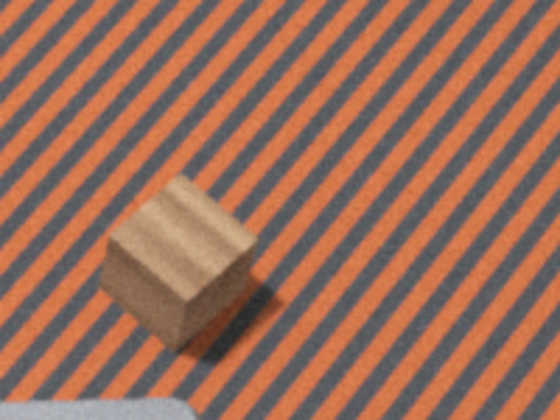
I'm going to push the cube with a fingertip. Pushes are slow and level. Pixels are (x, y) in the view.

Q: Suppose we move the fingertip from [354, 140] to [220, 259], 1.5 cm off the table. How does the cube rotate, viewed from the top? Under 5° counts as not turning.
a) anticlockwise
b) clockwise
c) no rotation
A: b
